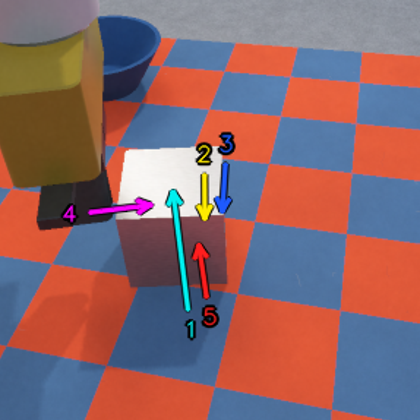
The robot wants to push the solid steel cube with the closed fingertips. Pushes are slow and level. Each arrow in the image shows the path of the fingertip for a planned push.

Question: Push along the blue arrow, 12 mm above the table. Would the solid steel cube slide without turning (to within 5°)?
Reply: No

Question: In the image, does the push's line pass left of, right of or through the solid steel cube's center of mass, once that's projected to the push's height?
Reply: Right of it

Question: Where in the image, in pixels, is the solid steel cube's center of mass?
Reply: (176, 216)

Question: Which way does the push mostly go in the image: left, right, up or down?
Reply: down

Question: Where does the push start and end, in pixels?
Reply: From (225, 164) to (222, 210)
